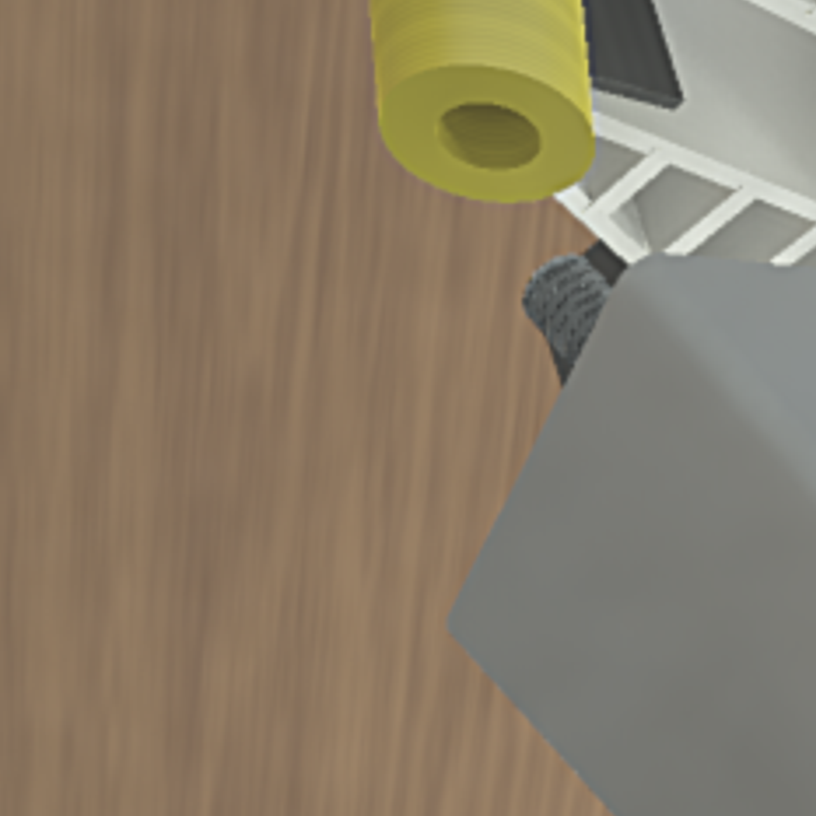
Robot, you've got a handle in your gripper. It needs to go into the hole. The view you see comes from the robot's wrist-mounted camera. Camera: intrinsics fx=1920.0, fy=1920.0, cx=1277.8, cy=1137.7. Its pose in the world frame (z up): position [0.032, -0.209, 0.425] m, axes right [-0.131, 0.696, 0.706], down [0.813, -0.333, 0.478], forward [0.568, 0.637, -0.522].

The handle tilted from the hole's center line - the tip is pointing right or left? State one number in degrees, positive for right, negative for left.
-32

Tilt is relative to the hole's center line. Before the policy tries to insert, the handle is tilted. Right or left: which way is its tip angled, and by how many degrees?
Left, 32 degrees

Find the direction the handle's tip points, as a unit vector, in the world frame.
[-0.48, -0.16, -0.86]

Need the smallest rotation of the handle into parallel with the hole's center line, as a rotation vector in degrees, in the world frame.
[23, 17, -16]

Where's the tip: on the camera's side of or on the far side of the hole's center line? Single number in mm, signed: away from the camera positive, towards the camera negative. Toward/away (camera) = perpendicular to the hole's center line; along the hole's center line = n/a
-2.1

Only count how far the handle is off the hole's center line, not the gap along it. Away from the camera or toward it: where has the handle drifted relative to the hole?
Toward it

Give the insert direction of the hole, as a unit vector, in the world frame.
[-0.69, 0.32, -0.65]

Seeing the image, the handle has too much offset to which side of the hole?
The right

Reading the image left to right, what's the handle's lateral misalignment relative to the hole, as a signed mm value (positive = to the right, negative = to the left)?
+3.6 mm
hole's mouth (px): (489, 137)
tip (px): (556, 286)
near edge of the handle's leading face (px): (551, 257)
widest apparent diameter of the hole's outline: 107 px
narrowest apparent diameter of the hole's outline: 65 px
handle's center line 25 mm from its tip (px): (783, 546)
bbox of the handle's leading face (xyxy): [520, 252, 591, 319]
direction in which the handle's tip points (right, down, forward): [-0.66, -0.75, 0.07]
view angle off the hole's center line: 53°
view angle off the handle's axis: 56°
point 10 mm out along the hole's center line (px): (500, 263)
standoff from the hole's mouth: 13.0 mm
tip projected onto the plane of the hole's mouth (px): (540, 121)
